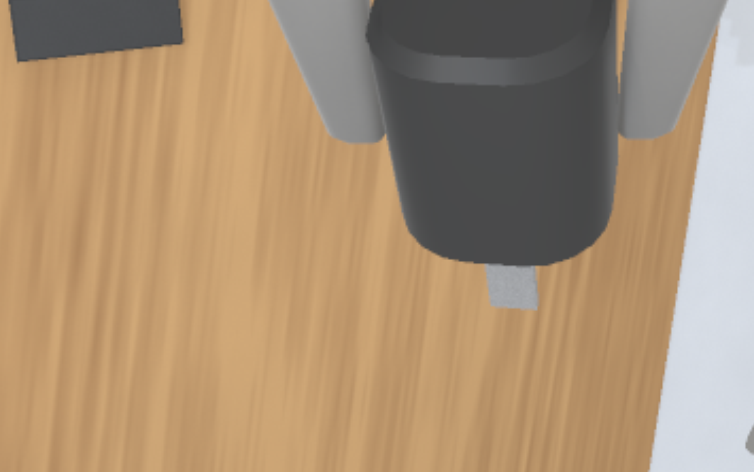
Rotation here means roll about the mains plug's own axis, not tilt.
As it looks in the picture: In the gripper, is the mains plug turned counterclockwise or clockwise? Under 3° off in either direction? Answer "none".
Clockwise

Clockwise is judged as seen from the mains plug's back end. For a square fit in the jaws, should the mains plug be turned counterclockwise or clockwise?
Counterclockwise

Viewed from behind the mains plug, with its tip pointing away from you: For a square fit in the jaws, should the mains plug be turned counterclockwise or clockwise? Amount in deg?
Counterclockwise, 9°
